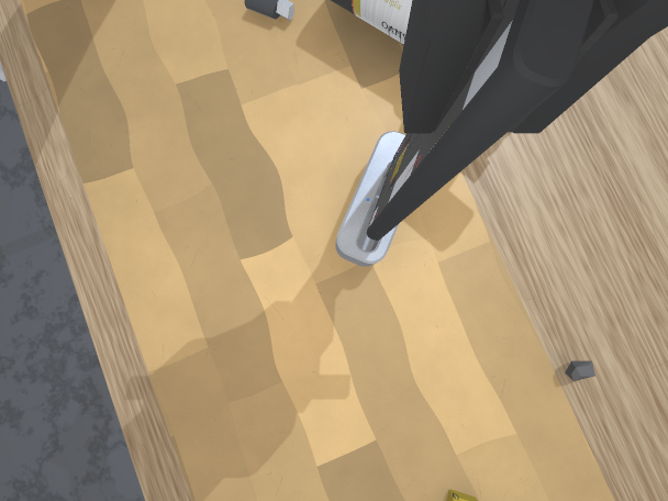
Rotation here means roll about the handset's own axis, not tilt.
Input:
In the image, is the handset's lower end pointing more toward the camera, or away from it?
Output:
away

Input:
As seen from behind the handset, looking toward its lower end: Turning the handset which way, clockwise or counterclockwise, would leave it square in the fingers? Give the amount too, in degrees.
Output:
20.5° counterclockwise

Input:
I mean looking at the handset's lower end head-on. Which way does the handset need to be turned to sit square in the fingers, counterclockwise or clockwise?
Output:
clockwise

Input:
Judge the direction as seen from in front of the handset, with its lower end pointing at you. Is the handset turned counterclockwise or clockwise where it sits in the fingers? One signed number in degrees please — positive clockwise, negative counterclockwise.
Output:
-20.5

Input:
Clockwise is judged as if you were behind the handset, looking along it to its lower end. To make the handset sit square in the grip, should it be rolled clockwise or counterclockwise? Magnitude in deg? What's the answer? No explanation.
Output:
20.5° counterclockwise
